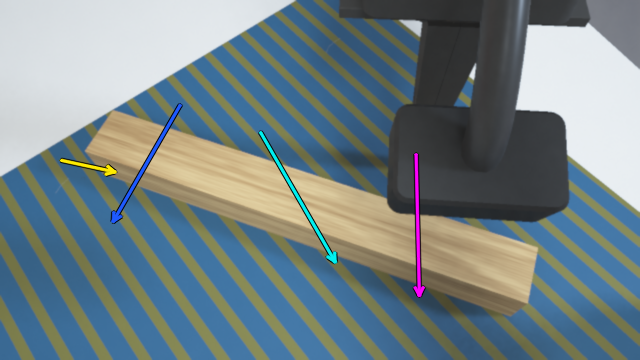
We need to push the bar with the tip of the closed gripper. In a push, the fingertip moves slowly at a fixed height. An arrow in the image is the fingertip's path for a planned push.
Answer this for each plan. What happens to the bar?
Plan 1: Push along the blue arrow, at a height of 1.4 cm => It slides, and turns counterclockwise by about 25° (seen from above).
